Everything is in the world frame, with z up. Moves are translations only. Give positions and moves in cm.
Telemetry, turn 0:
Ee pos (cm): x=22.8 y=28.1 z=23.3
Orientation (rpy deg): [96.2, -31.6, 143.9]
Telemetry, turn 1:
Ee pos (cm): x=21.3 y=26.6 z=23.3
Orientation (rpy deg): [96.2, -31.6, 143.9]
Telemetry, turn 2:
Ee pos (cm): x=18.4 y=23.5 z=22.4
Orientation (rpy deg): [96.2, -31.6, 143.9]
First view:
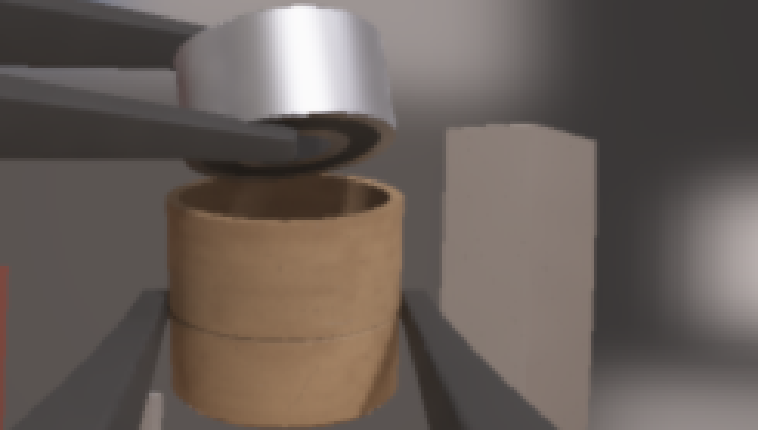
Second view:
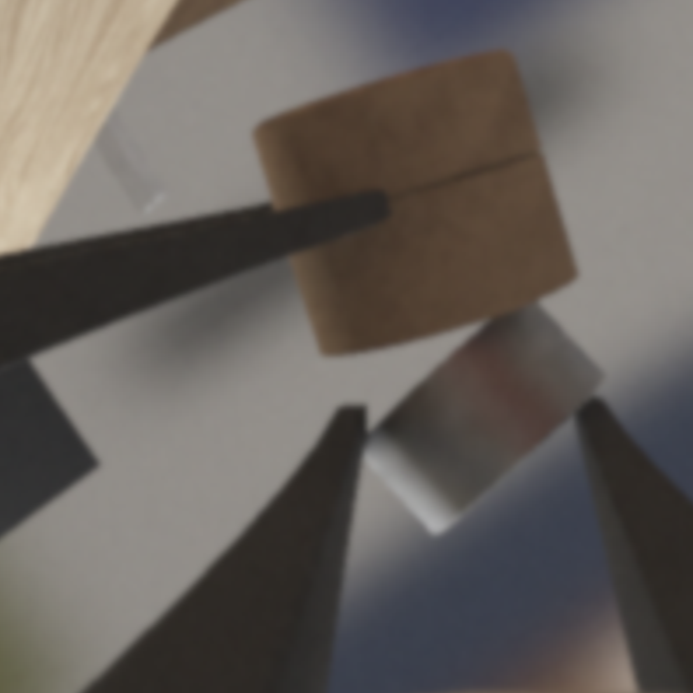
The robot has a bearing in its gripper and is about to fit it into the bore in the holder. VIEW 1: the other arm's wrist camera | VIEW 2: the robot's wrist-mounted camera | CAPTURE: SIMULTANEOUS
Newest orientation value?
[96.2, -31.6, 143.9]

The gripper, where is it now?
x=18.4 y=23.5 z=22.4

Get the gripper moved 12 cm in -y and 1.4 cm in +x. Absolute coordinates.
x=19.8 y=11.5 z=22.4
